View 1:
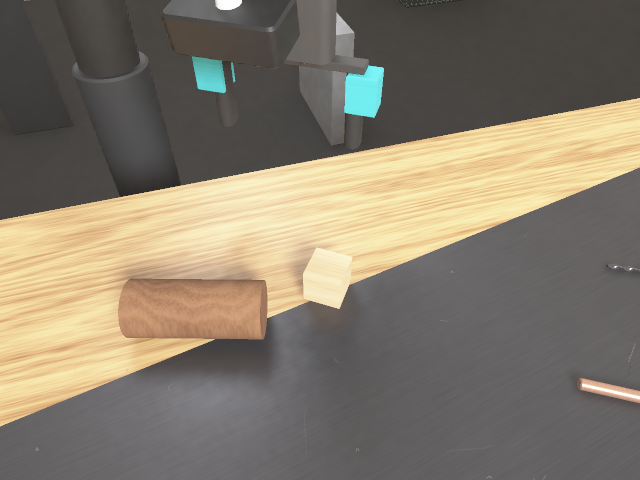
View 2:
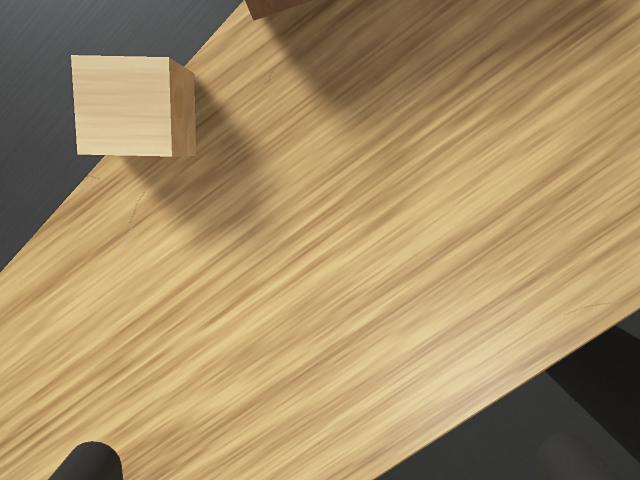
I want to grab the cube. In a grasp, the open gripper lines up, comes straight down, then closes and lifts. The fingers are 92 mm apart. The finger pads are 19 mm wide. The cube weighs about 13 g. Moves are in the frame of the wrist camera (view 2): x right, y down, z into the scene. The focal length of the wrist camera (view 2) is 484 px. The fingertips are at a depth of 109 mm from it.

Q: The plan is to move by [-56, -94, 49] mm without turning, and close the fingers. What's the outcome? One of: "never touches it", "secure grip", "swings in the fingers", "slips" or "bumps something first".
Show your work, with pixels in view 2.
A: Open fingertips: [15, 116] and [295, 110]
Their height above the table: 11 mm
Way in: clear.
The fingers overlap it by 17 mm from their tips.
Width at the pads: 27 mm
Once gripped, the pads press on it head-on.
Weight: about 13 g
Center of mass: [140, 110], 1 mm horizontally from the middle of where it's gripped
The pads can hold that.
Answer: secure grip
